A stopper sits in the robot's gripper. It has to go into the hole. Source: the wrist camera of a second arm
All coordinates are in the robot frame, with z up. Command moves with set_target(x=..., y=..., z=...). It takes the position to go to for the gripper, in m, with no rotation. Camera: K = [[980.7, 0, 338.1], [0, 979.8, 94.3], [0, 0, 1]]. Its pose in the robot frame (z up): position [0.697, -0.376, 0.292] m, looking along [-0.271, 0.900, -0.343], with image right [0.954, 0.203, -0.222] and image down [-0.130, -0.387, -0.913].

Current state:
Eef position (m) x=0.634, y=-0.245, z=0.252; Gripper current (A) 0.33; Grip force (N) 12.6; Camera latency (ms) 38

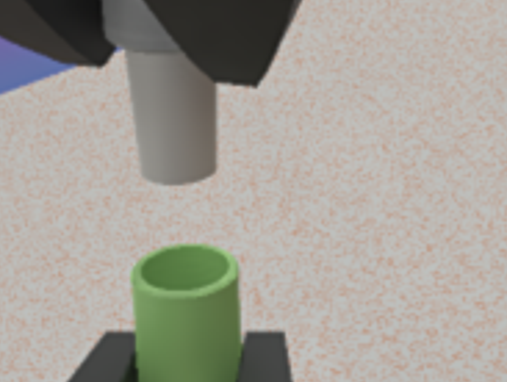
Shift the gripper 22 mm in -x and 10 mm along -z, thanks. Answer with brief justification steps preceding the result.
Now at x=0.634, y=-0.245, z=0.252
Move by x=-0.022, y=0.000, z=-0.010
x: 0.634 - 0.022 = 0.612
y: -0.245 + 0.000 = -0.245
z: 0.252 - 0.010 = 0.242
Final answer: set_target(x=0.612, y=-0.245, z=0.242)
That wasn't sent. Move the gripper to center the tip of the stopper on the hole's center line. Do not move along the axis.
set_target(x=0.634, y=-0.245, z=0.252)
